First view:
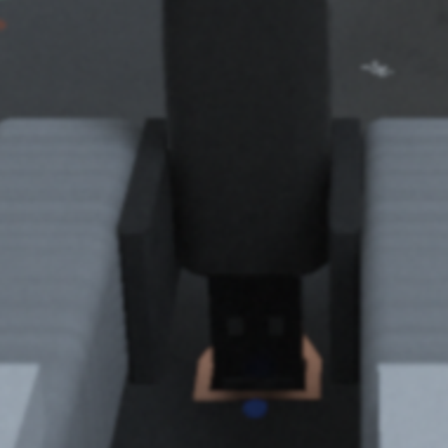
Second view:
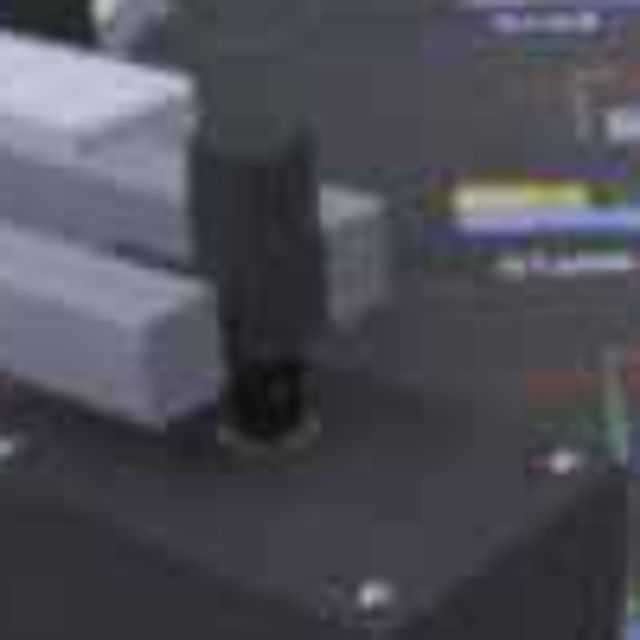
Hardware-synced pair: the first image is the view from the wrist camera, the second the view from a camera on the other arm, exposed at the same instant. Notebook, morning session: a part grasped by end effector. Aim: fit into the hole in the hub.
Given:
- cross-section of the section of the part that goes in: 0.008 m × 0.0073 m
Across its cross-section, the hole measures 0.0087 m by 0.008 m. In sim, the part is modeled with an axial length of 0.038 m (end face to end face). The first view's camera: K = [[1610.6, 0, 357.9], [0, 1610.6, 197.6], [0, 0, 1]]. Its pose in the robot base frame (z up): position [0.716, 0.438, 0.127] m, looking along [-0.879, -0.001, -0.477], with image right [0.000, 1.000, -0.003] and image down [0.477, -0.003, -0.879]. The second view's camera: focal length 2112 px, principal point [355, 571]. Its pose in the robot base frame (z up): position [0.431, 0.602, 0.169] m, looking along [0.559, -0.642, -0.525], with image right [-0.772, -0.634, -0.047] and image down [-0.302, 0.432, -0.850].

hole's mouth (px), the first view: [259, 366]
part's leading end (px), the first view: [259, 356]
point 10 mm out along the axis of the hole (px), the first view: [256, 272]
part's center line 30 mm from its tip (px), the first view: [249, 51]
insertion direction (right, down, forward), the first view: [0.00, 0.88, 0.48]
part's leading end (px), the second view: [270, 421]
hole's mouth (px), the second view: [271, 429]
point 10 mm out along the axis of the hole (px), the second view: [265, 357]
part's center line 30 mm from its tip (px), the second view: [252, 198]
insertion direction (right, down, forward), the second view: [0.05, 0.85, 0.52]
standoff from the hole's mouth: 1.0 mm
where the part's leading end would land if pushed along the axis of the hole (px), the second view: [271, 429]
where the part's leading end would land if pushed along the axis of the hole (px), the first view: [260, 366]
